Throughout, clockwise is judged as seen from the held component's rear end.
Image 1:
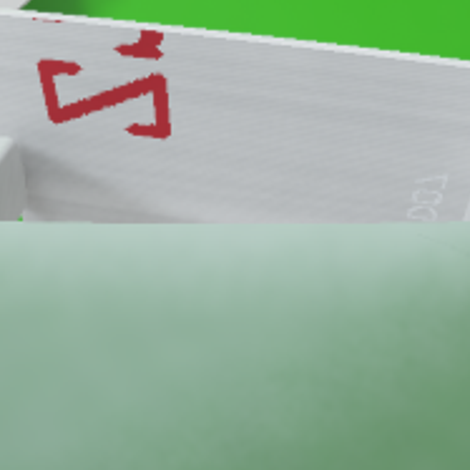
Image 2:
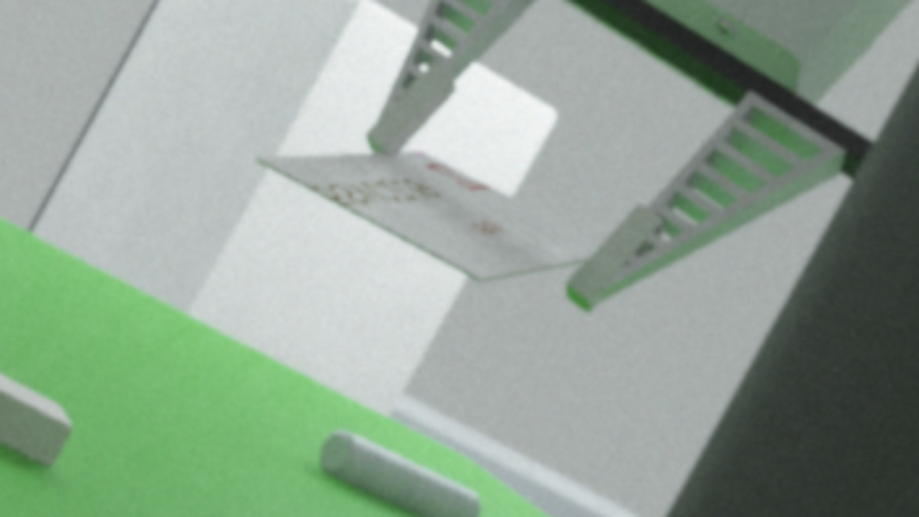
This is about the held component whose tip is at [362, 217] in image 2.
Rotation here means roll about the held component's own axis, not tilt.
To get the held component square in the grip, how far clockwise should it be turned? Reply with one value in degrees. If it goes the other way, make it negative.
-10
